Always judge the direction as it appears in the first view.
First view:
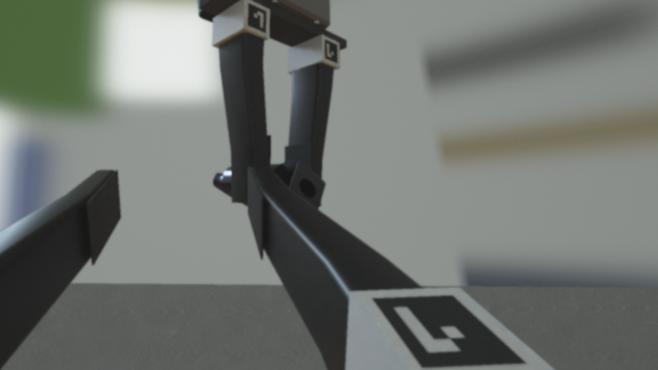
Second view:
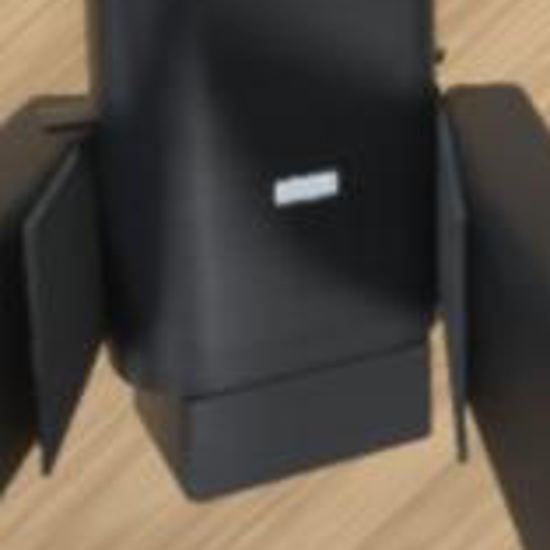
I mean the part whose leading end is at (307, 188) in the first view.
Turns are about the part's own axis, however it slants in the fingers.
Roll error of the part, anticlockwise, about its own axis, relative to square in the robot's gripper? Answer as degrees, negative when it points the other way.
-25
